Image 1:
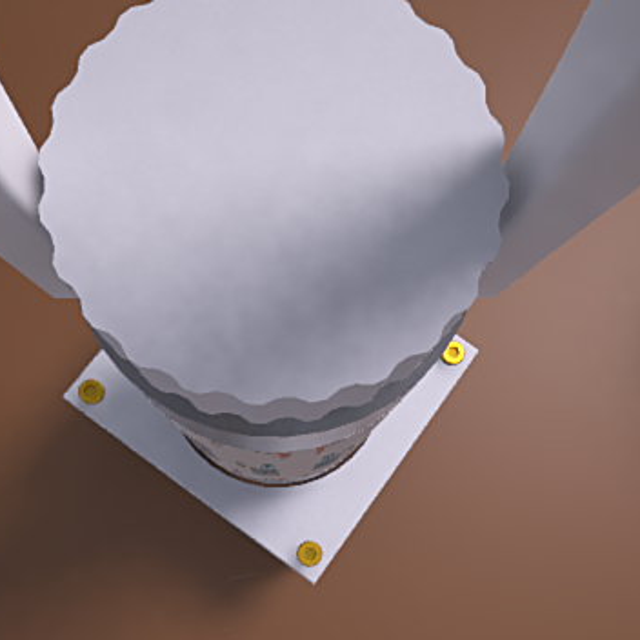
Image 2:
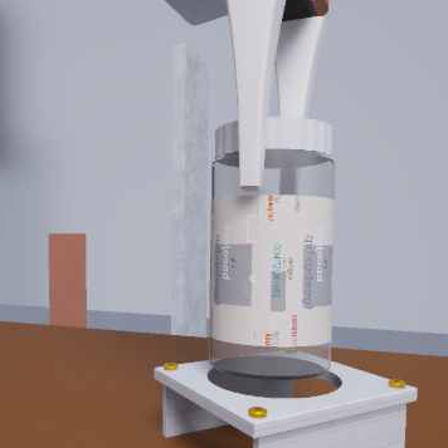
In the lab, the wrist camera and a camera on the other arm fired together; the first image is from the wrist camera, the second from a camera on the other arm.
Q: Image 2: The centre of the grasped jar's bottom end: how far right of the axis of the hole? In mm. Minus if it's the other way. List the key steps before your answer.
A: Lower end at (268,366), hole at (273,376)
Gap along the axis ≈ 4.3 mm
Pushed straight in, it lands at (268,376)
Its miss has a component of 4.8 px left
Scale that way ≈ 2.35 px/mm
Offset = 4.8 / 2.35 = 2.0 mm
=> -2.0
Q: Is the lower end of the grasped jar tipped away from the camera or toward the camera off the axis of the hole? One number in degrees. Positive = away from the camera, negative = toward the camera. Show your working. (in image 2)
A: If it were straight, the grasped jar would be seen about 75° from end-on
It's seen about 78° from end-on
Its rear end leans 78 - 75 = 3° away from the camera, so its lower end points toward the camera
=> -3
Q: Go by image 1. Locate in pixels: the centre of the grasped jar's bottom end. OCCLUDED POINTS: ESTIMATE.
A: (277,383)
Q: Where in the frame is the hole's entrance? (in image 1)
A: (277,379)
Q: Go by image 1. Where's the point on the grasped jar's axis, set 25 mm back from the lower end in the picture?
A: (277,358)
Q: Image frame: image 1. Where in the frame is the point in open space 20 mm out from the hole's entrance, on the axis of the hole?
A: (280,359)
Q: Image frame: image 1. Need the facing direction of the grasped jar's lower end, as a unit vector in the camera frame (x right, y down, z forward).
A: [0.00, 0.14, 0.99]
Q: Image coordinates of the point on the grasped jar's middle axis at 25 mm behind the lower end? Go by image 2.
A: (269,308)
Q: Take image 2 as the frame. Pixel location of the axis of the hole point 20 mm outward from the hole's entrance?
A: (274,331)
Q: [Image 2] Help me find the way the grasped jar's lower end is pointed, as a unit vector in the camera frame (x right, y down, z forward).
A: [-0.01, 1.00, 0.03]
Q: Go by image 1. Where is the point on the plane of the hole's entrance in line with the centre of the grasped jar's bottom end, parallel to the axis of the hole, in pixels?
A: (277,387)
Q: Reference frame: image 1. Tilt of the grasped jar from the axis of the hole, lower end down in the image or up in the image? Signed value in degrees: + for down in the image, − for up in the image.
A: -1
